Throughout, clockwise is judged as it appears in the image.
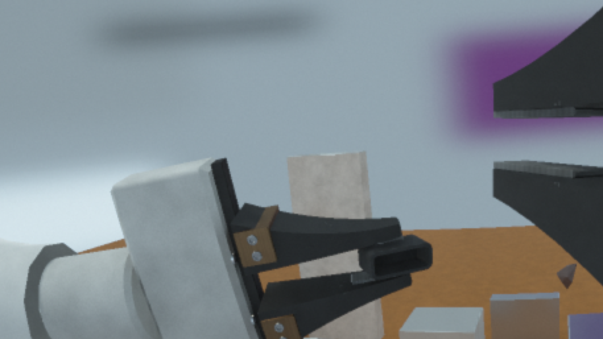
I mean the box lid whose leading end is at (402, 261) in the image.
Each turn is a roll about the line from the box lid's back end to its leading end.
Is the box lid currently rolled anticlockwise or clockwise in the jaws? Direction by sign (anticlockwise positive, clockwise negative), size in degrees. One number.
-9
